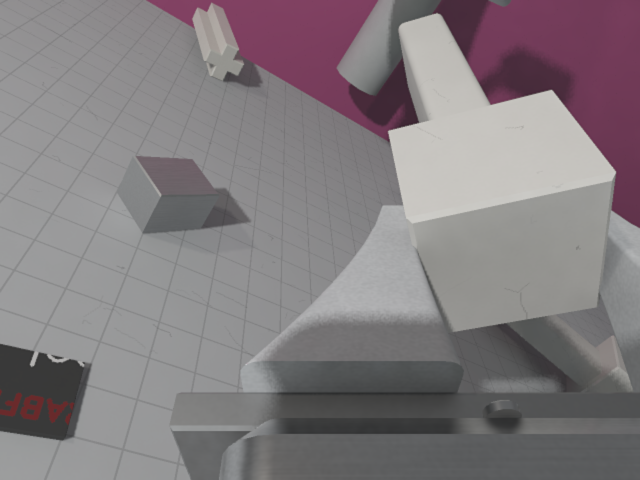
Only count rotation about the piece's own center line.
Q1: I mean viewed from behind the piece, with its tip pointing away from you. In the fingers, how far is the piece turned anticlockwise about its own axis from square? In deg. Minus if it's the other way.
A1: +16
